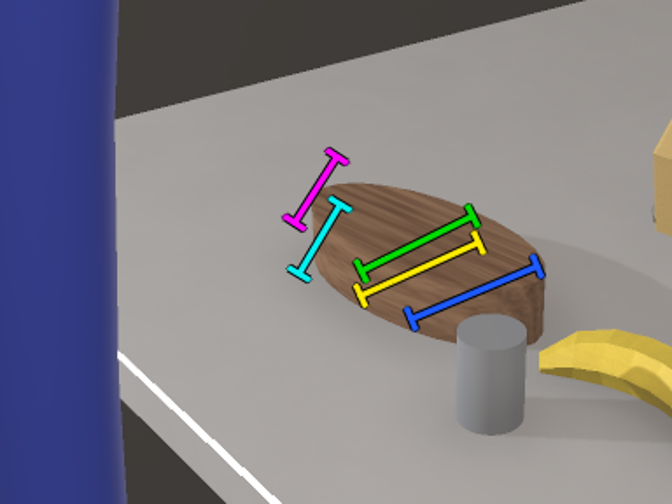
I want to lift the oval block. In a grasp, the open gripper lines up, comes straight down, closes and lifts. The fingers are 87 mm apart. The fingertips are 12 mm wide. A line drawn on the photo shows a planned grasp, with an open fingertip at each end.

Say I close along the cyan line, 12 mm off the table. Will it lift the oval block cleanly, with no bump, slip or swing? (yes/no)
no
